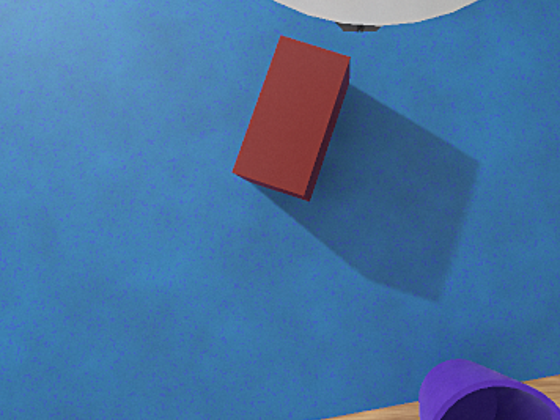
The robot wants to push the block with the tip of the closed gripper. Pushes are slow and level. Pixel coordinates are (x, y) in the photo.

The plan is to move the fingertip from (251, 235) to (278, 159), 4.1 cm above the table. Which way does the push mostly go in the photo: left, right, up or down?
up

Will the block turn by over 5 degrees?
No.
